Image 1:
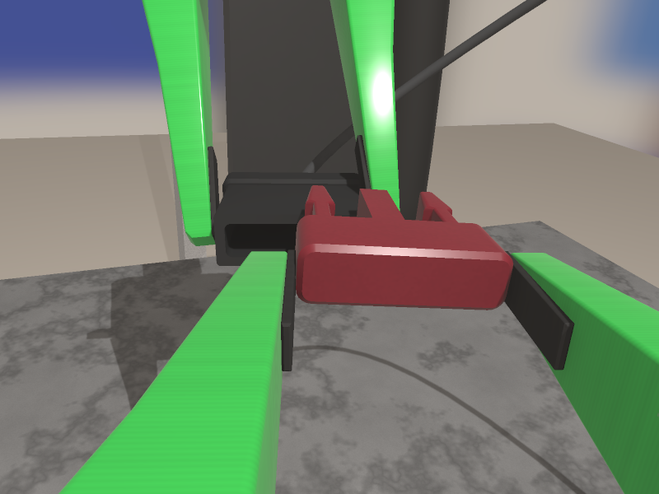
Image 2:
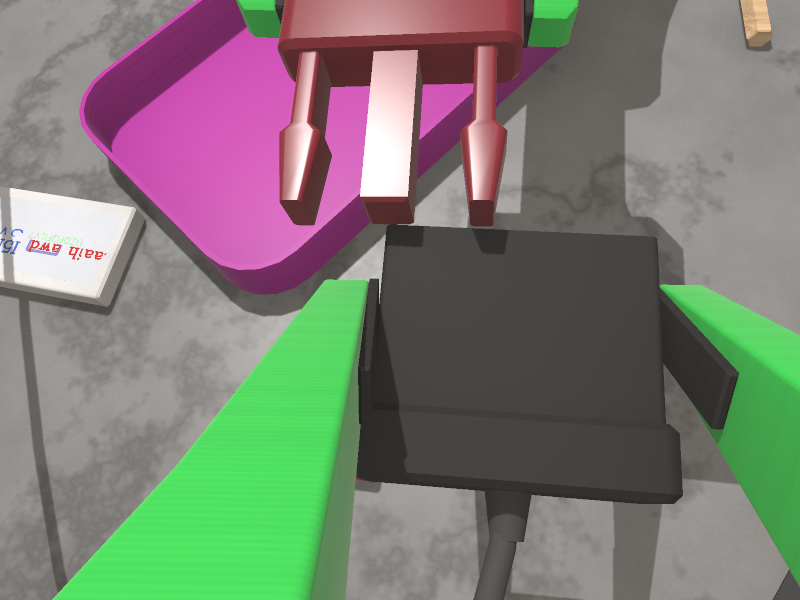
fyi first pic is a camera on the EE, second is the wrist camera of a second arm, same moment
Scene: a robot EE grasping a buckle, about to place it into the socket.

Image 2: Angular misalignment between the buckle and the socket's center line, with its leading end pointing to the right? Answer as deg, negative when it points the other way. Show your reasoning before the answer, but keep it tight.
Leading end at (387, 213)
30 mm back along its center line: (401, 33)
If it were straight, that would be at (405, 33)
The difference has a component of 3.3 px to the left
At about 6.59 px/mm, that's 3.3 / 6.59 = 0.5 mm
Its tail end leans asin(0.5 / 30) = 1° that way, so its leading end points to the right
Answer: 1
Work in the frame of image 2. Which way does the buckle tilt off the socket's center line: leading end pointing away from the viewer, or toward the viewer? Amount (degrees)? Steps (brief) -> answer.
Leading end at (387, 213)
30 mm back along its center line: (401, 33)
If it were straight, that would be at (405, 33)
The difference has a component of 0.4 px away from the viewer
At about 4.76 px/mm, that's 0.4 / 4.76 = 0.1 mm
Its tail end leans asin(0.1 / 30) = 0° that way
Answer: 0°
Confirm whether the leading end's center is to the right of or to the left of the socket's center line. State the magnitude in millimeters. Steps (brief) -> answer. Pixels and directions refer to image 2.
Leading end at (387, 213), socket at (514, 249)
Gap along the axis ≈ 0.4 mm
Pushed straight in, it lands at (387, 216)
Its miss has a component of 129.0 px to the left
Scale that way ≈ 7.06 px/mm
Offset = 129.0 / 7.06 = 18.3 mm
Answer: 18.3 mm left
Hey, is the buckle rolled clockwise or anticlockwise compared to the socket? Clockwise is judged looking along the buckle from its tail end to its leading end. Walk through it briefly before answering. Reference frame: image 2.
Across its leading end, its midline runs from (286, 213) to (493, 213)
Matched to the socket, that would run from (285, 210) to (493, 216)
So it's rolled about 3° clockwise
Answer: clockwise
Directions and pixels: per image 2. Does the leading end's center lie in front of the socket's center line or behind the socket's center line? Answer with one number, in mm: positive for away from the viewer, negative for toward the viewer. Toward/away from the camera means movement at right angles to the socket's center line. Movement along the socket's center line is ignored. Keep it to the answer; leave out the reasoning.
-9.1
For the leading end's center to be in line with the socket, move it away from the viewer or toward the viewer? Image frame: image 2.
away
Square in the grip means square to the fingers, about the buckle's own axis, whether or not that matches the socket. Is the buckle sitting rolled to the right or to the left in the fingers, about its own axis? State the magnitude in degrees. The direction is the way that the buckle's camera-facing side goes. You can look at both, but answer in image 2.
3° left
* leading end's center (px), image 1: (371, 204)
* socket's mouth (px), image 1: (293, 240)
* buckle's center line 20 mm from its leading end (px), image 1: (385, 236)
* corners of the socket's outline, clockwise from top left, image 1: (224, 223), (361, 224), (360, 257), (226, 257)
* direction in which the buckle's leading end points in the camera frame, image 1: [-0.07, -0.39, 0.92]
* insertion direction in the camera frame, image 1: [-0.05, -0.39, 0.92]
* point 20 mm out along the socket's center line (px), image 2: (518, 131)
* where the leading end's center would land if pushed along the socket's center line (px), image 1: (370, 204)
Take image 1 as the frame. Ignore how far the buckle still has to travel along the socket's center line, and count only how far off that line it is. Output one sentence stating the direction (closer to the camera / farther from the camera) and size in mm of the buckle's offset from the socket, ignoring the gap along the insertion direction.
The buckle is 5.8 mm closer to the camera.
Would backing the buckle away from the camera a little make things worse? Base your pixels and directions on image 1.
No
